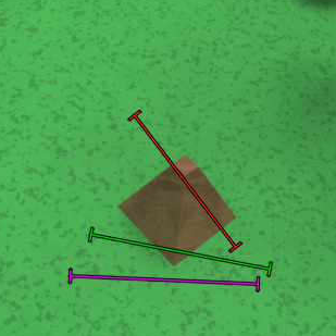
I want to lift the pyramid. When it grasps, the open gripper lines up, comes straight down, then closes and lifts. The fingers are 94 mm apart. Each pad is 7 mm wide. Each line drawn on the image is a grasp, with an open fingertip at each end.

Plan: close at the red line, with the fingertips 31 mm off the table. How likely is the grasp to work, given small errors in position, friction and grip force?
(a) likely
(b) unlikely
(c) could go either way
a
